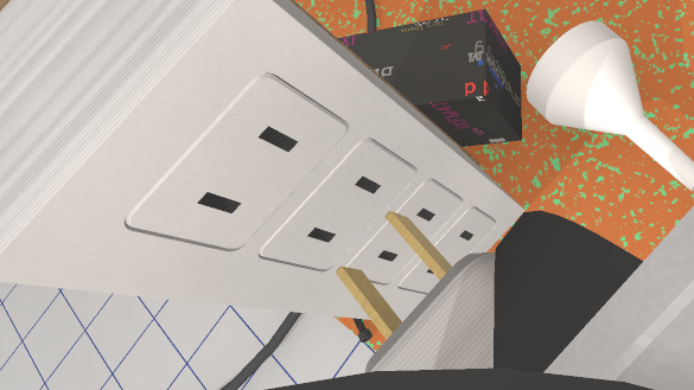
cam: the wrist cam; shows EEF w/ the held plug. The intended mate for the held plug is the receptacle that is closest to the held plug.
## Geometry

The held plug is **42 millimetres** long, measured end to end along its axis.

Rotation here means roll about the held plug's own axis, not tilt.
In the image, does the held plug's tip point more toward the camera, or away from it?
Away

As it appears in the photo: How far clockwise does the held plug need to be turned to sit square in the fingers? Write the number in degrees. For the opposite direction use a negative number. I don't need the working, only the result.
-17
